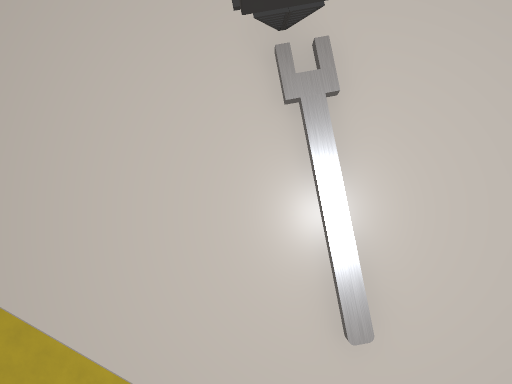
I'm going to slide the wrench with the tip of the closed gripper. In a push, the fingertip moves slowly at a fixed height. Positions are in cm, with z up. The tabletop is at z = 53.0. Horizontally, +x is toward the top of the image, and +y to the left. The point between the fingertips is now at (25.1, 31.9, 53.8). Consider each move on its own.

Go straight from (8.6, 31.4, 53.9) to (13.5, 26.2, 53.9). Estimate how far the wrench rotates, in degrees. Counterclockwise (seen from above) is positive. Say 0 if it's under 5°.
0

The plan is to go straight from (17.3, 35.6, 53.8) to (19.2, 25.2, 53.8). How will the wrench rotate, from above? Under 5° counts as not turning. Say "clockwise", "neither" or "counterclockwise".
clockwise

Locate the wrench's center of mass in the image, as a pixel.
(326, 173)

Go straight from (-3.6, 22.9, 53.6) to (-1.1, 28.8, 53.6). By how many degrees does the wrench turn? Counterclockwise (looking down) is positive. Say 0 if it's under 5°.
-13

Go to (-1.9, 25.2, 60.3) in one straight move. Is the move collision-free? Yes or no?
No

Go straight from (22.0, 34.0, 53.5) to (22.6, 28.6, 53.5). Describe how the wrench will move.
It slides, and turns clockwise by about 15° (seen from above).

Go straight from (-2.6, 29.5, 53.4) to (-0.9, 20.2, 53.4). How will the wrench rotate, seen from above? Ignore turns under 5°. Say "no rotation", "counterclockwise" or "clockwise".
counterclockwise

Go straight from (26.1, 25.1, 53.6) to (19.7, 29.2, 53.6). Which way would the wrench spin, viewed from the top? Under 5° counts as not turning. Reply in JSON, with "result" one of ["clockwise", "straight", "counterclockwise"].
{"result": "counterclockwise"}

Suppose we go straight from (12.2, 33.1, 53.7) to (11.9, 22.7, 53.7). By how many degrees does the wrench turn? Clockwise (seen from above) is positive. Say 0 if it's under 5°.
20

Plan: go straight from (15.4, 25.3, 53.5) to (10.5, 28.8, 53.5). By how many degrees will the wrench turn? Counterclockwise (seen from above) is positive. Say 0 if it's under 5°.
0

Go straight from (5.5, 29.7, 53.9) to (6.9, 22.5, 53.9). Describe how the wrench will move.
It slides, and turns counterclockwise by about 25° (seen from above).

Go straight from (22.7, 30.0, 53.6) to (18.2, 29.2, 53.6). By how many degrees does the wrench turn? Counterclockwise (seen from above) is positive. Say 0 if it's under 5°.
0
